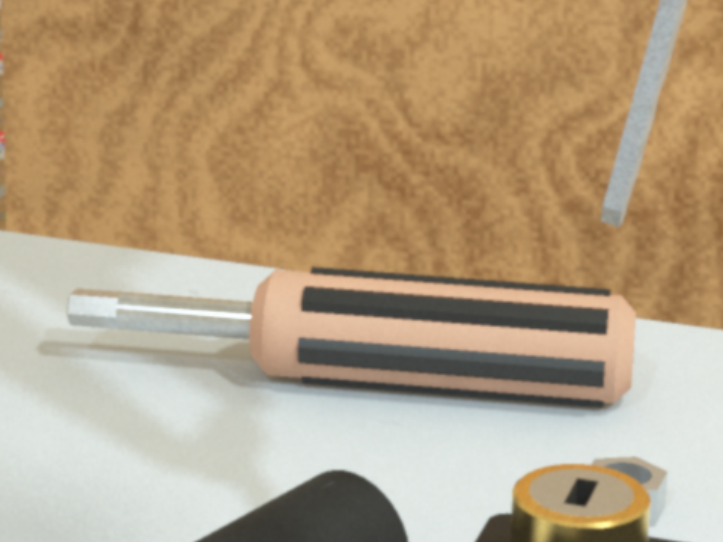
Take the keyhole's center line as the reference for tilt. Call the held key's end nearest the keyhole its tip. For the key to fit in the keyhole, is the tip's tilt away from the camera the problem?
Yes
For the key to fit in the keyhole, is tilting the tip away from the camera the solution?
No
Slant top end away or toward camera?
away
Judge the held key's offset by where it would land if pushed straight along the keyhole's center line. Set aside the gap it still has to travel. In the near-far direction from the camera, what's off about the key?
It's too near the camera.
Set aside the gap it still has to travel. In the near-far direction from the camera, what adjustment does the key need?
Move it farther from the camera.
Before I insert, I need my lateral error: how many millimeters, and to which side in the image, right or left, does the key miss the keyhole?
1.8 mm, right
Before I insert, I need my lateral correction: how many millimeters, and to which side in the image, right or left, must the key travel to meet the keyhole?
1.8 mm, left
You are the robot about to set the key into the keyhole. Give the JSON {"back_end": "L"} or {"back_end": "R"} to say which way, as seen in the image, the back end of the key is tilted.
{"back_end": "R"}
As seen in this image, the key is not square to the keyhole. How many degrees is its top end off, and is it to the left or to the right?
11 degrees, to the right
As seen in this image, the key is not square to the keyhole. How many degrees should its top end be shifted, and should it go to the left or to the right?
11 degrees, to the left
